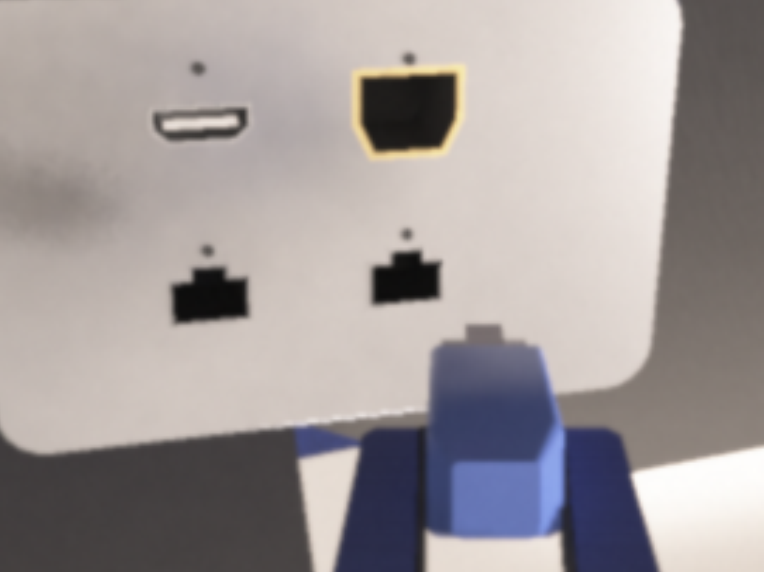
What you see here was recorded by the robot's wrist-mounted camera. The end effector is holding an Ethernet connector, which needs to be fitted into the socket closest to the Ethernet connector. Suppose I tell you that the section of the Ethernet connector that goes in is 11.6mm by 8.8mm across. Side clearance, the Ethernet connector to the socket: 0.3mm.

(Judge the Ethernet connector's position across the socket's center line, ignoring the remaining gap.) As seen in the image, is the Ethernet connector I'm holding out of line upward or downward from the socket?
upward

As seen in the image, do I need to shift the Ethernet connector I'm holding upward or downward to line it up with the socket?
downward

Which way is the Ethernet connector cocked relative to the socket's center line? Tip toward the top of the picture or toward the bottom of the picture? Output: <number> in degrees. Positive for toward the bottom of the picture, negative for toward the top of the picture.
10

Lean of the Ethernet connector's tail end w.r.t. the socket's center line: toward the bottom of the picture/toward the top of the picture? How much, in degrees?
up, 10 deg

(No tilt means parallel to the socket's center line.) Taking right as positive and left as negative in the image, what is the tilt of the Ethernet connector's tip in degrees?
17°

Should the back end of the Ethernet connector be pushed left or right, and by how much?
Right, 17°
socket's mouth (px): (406, 282)
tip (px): (483, 361)
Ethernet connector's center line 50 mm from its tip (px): (495, 493)
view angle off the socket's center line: 27 deg
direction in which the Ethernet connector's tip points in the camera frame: [0.00, -0.27, 0.96]
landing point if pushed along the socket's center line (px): (404, 255)
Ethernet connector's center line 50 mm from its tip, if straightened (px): (628, 556)
